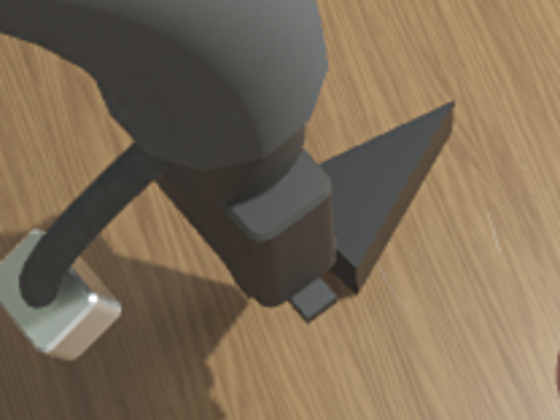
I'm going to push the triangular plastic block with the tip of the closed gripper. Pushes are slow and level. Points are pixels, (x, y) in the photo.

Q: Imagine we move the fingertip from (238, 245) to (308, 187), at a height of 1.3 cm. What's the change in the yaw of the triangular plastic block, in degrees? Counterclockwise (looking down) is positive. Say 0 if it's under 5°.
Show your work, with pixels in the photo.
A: In the photo, it goes mostly right.
The center of mass is at (361, 198).
The push's line passes above the center of mass.
Pushing right, above the center of mass, turns it clockwise.
Answer: -17
